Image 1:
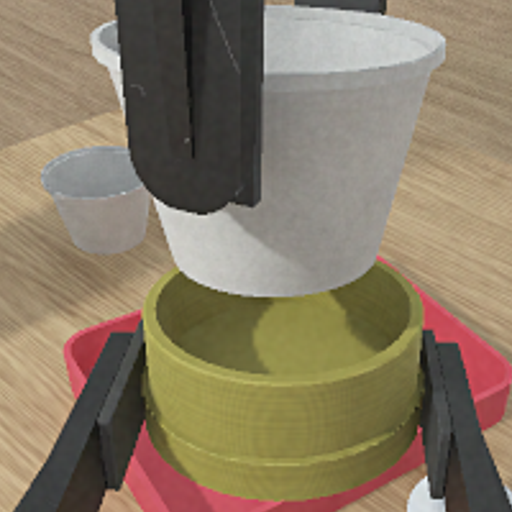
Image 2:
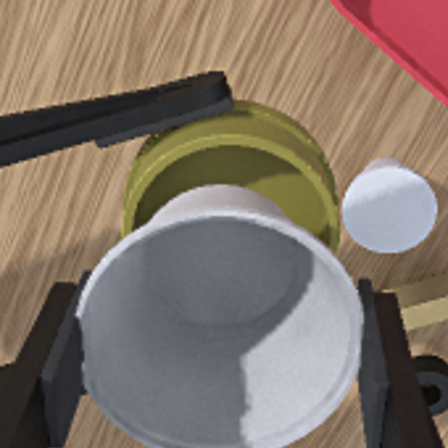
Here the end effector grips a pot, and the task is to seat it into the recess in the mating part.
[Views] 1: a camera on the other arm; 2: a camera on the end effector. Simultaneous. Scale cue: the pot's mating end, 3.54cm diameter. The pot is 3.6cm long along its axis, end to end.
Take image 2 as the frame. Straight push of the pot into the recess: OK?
Yes. It's lined up and straight, so push it straight in.
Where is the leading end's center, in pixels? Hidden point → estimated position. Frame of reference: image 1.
(276, 248)
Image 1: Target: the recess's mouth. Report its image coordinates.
(285, 301)
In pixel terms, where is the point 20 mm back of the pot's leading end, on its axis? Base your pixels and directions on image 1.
(274, 137)
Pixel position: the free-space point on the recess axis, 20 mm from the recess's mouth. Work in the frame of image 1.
(285, 201)
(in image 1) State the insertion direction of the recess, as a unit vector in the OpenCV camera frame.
[-0.05, 0.86, 0.51]
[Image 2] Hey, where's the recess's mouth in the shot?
(232, 239)
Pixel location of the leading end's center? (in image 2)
(221, 258)
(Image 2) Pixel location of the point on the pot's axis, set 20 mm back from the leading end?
(221, 301)
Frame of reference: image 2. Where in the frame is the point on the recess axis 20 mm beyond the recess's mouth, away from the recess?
(232, 278)
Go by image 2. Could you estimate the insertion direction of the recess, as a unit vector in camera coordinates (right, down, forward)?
[-0.09, -0.43, 0.90]
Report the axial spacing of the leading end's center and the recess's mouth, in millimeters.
11.9
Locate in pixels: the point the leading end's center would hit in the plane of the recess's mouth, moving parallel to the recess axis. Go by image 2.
(221, 236)
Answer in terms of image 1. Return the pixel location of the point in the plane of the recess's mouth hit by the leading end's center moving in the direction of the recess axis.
(276, 306)
